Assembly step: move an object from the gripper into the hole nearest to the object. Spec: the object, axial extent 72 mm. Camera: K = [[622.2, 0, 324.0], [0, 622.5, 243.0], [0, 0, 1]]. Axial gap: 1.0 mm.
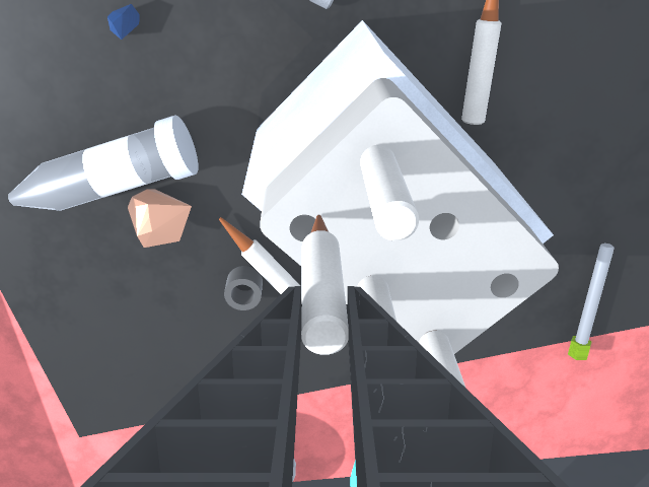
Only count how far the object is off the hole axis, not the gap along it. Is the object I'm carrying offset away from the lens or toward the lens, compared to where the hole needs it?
It's offset toward the lens.

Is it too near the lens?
Yes

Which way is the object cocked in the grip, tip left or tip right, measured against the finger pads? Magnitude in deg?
2° left
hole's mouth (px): (304, 228)
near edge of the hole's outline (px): (304, 214)
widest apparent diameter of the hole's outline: 30 px
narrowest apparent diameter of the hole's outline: 27 px
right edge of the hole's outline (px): (319, 227)
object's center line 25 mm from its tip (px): (320, 249)
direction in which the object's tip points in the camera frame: [-0.03, -0.45, 0.90]
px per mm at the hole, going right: 2.9
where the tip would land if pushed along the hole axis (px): (318, 215)
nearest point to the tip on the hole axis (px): (304, 229)
